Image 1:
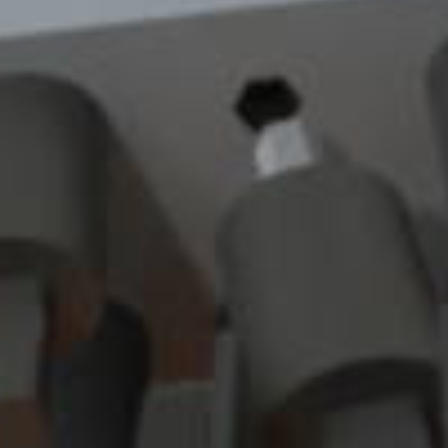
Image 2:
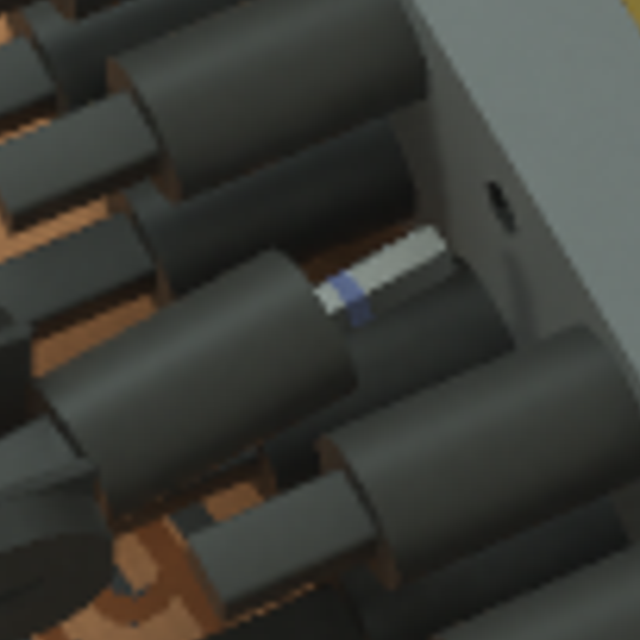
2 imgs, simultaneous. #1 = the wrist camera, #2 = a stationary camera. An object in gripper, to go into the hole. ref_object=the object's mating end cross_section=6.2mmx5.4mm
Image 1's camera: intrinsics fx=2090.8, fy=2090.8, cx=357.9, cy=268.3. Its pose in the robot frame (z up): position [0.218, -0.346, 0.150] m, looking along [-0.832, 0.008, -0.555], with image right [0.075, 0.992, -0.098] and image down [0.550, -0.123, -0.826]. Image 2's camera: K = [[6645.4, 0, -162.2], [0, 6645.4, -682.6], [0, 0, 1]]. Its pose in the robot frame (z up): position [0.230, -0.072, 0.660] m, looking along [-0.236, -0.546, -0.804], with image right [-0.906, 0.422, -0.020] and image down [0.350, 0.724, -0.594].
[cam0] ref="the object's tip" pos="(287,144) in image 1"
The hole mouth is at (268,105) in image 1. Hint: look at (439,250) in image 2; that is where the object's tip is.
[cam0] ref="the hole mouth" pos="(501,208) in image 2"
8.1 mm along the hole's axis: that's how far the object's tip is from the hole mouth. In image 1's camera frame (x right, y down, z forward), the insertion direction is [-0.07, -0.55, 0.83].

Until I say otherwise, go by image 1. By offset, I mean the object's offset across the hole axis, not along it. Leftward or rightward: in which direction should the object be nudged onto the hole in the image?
Leftward
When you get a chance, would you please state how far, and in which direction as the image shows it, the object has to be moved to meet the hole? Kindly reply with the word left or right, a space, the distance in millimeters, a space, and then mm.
left 1.5 mm
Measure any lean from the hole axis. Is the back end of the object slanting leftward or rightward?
It slants rightward.
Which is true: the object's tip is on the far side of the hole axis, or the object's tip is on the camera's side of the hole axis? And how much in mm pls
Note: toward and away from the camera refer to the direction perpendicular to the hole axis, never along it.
camera's side, 0.1 mm
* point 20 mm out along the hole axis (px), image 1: (276,213)
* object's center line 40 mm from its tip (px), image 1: (357,392)
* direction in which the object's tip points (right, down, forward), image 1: [-0.17, -0.54, 0.82]
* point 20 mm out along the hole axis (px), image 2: (330,282)
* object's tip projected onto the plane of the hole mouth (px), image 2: (508,220)
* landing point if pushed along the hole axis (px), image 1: (283,103)
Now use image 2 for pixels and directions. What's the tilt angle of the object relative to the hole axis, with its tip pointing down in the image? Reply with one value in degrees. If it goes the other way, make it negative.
-5
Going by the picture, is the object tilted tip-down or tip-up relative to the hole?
tip-up
